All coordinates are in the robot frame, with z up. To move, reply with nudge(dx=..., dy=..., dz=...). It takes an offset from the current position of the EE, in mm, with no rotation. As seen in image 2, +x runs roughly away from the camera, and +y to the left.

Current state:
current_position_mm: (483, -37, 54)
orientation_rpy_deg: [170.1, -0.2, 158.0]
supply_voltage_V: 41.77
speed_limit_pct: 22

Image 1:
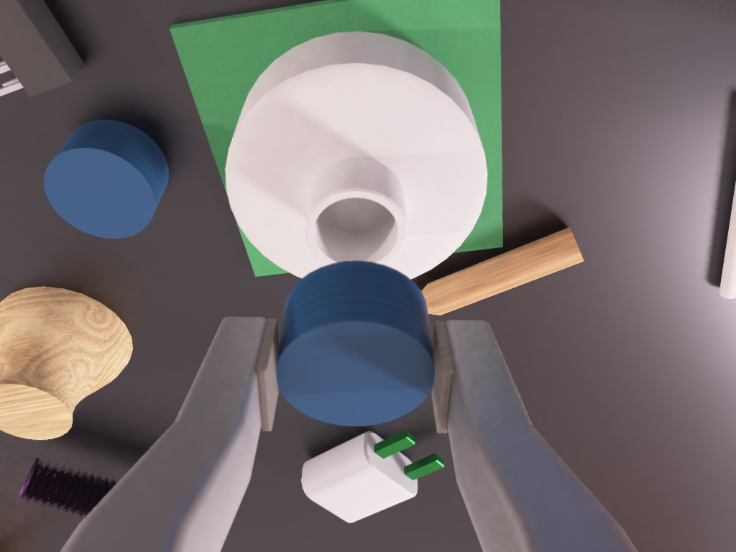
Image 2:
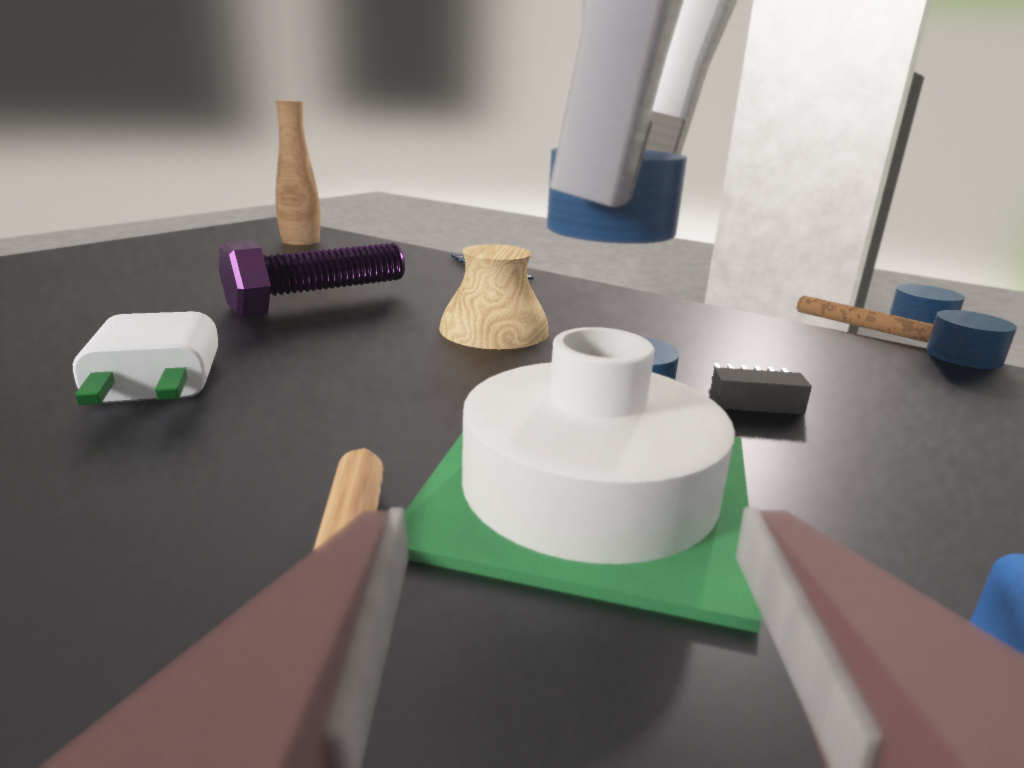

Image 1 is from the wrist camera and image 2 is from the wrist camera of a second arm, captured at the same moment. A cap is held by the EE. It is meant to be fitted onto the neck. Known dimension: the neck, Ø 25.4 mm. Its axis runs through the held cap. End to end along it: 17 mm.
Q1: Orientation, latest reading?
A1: [170.1, -0.2, 158.0]
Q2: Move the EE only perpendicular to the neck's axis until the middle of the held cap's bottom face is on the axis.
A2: nudge(dx=0, dy=-1, dz=0)
